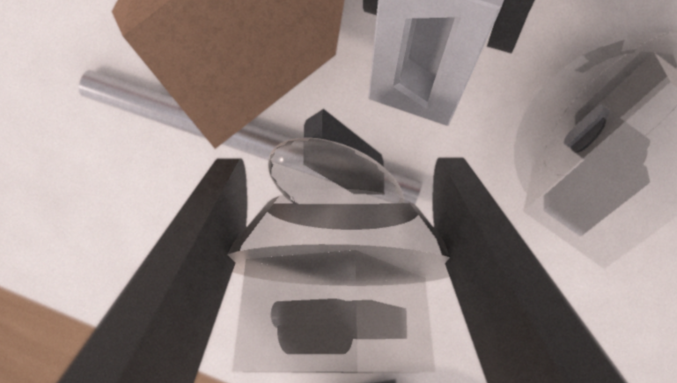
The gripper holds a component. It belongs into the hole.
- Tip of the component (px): x=343, y=135
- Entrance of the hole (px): x=420, y=63
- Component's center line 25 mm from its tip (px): x=343, y=246
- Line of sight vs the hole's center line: 62 deg
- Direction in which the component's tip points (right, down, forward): [0.01, -0.96, 0.27]
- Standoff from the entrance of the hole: 9.9 mm
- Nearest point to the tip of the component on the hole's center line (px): x=403, y=109
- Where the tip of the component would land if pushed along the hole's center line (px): x=358, y=97
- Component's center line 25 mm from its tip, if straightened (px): x=301, y=238

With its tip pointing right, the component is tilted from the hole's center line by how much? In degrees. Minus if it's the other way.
-21

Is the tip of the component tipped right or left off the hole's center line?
Left

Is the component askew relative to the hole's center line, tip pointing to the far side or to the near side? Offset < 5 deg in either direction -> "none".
none

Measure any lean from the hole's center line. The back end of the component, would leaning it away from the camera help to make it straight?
Yes

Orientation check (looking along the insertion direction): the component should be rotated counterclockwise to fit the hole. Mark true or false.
False

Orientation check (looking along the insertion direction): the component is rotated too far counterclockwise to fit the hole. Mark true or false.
True

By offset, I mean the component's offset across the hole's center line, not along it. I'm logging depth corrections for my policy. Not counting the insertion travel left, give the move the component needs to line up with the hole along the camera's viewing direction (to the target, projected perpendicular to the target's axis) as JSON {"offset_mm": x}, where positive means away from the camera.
{"offset_mm": -25.0}

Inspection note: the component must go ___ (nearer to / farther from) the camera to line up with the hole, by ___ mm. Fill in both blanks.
Nearer to, 25.0 mm
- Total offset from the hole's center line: 26.7 mm
